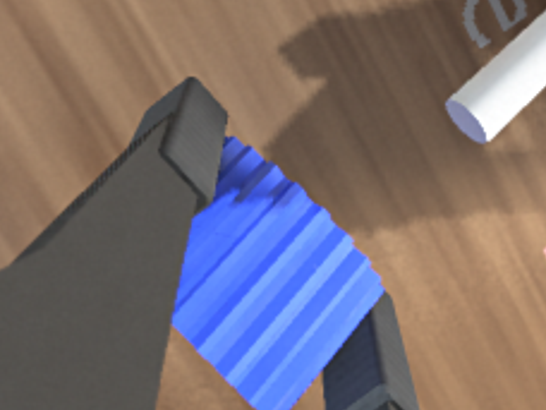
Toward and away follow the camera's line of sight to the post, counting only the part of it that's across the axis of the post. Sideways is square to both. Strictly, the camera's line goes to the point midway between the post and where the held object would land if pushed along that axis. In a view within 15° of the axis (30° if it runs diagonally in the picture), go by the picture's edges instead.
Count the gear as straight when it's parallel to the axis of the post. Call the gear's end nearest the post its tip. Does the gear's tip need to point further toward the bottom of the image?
Yes
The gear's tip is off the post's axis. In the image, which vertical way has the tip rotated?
Up
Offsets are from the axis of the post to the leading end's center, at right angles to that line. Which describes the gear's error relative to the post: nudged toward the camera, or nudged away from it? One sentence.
It's nudged away from the camera.
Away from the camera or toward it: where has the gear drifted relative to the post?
Away from it
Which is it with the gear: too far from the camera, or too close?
Too far from the camera, 10 mm.
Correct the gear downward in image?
Yes
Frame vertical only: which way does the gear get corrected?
Toward the bottom
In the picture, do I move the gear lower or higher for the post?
Move it lower in the picture.
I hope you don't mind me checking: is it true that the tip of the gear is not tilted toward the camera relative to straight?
Yes
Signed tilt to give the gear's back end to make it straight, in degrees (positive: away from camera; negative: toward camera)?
+2.6°
